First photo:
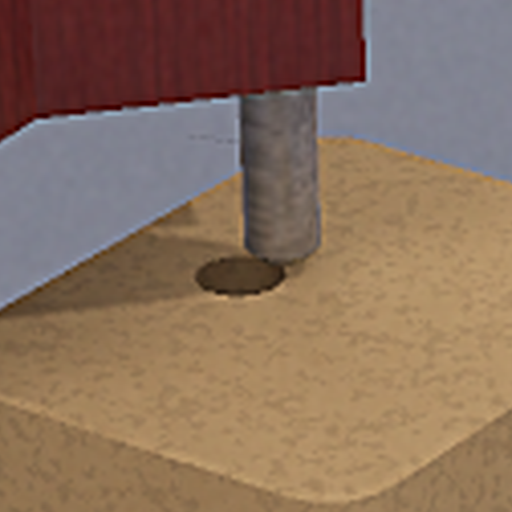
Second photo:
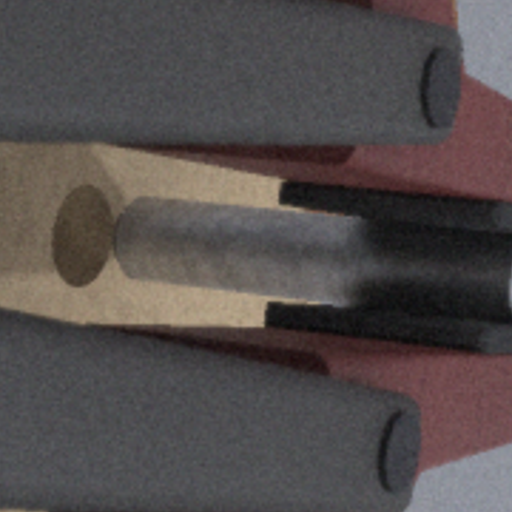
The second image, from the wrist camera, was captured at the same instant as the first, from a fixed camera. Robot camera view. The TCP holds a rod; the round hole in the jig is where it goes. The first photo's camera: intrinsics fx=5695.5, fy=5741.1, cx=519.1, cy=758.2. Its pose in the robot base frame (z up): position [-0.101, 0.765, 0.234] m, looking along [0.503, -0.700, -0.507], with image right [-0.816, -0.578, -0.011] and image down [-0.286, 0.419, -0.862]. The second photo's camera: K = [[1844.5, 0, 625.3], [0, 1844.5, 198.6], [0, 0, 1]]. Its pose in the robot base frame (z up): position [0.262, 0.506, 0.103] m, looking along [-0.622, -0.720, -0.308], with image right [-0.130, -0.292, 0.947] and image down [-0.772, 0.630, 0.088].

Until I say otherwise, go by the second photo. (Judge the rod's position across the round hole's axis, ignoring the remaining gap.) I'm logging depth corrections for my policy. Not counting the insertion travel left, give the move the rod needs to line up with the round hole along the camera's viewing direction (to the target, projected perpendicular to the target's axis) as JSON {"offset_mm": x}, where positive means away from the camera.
{"offset_mm": -3.9}
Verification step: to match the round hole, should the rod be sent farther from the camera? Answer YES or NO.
NO
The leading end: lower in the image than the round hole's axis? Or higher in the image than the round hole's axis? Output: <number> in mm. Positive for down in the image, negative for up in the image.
-0.3
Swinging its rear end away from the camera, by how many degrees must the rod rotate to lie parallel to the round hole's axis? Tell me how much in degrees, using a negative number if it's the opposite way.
0
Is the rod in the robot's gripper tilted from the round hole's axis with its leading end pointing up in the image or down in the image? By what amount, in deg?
0°
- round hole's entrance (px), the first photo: (239, 276)
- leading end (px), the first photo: (283, 255)
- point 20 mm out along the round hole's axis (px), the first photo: (231, 60)
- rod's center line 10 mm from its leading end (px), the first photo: (279, 148)
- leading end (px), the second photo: (127, 236)
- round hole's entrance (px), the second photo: (83, 235)
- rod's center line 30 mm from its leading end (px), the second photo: (480, 275)
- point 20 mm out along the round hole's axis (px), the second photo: (316, 261)
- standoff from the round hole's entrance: 1.4 mm
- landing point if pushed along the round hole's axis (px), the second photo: (112, 234)
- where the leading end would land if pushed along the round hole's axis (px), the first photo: (283, 270)
